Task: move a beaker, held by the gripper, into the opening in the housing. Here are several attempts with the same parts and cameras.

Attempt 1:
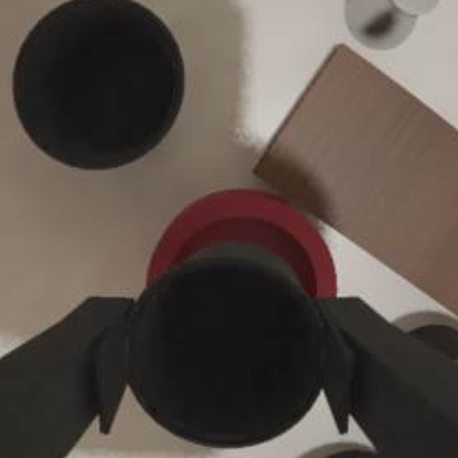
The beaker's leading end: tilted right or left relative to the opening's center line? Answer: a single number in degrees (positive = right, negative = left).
5
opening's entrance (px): [242, 291]
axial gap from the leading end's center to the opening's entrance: 8.4 mm

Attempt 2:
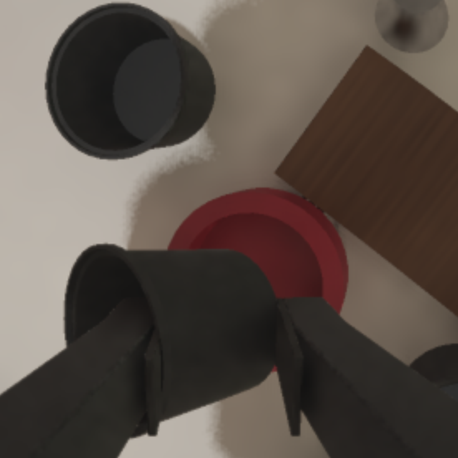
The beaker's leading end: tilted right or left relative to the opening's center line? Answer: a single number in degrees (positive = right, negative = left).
33
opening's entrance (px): [249, 285]
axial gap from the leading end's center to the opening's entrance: 20.3 mm

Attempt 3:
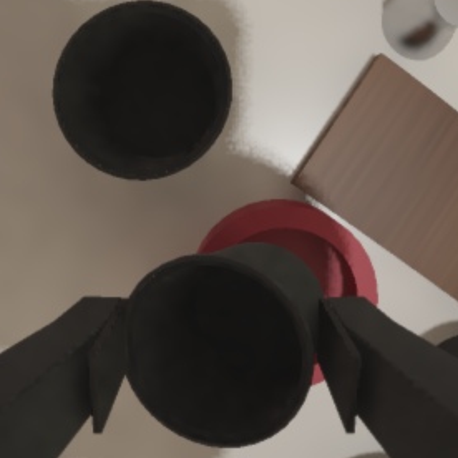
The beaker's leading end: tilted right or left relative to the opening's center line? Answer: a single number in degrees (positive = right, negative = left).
19
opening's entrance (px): [283, 303]
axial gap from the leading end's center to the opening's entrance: 6.6 mm

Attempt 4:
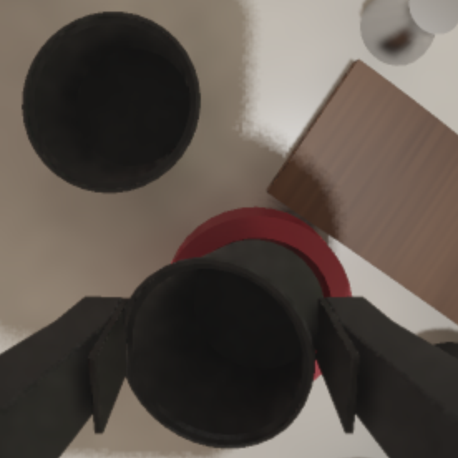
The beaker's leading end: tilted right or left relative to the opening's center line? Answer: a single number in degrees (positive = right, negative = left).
18
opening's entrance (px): [256, 313]
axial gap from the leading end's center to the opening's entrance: 5.8 mm

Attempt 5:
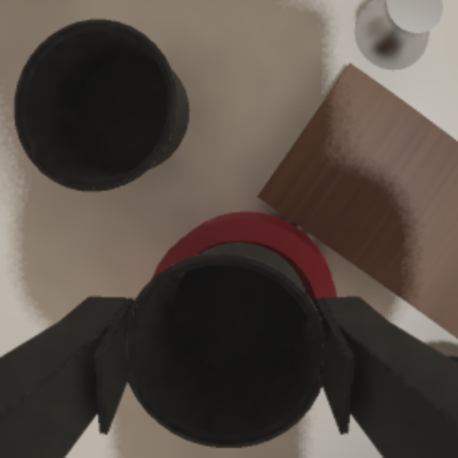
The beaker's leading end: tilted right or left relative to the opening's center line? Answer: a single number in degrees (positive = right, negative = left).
0
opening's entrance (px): [241, 315]
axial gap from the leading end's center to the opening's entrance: 5.5 mm

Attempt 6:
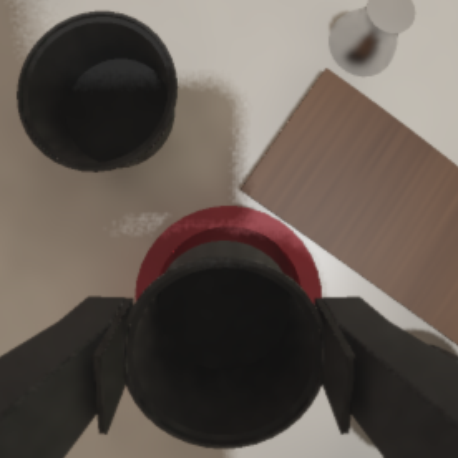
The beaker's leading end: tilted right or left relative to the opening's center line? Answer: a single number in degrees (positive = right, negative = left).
0
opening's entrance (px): [228, 300]
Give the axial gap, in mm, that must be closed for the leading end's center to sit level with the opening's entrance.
Can't tell exactly when looking along the axis: roughly 2 to 20 mm. A side view would help.
